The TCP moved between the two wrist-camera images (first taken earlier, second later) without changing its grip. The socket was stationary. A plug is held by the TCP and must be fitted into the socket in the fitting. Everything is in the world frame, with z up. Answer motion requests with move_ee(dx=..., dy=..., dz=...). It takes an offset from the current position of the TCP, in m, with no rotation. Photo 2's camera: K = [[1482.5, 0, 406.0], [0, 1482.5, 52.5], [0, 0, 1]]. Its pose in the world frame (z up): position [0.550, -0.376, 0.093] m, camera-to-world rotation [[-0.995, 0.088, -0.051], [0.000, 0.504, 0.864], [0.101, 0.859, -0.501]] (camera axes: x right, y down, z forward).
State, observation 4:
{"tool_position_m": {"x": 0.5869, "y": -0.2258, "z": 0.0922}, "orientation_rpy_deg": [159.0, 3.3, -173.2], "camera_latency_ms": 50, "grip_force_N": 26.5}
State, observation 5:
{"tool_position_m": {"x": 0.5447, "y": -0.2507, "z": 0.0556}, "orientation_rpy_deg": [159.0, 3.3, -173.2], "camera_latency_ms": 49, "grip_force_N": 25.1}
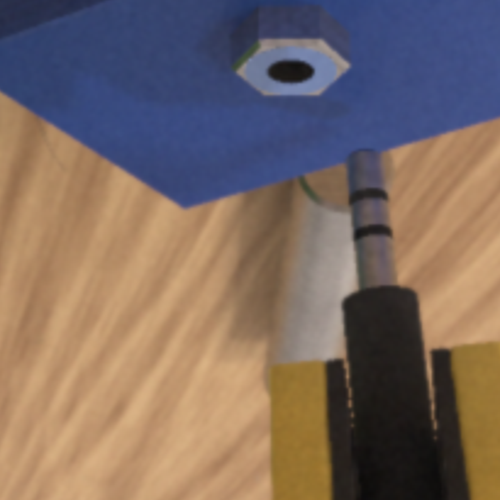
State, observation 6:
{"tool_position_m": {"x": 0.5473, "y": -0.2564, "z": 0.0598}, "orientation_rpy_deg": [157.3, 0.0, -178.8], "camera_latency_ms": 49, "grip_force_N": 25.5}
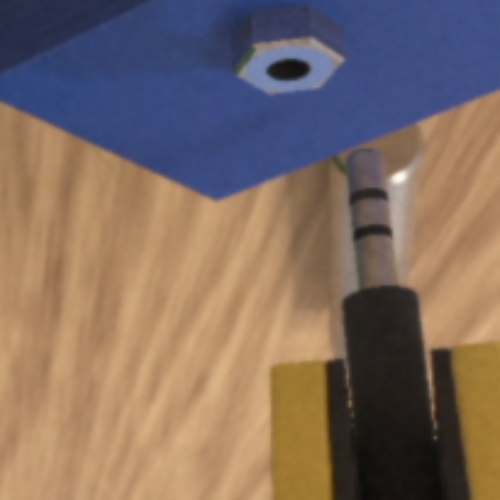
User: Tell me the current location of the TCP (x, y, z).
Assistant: {"x": 0.5473, "y": -0.2564, "z": 0.0598}

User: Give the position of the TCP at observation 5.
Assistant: {"x": 0.5447, "y": -0.2507, "z": 0.0556}

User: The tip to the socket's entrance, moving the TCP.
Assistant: move_ee(dx=0.0059, dy=-0.0088, dz=-0.0044)

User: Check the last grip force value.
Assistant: 25.5 N
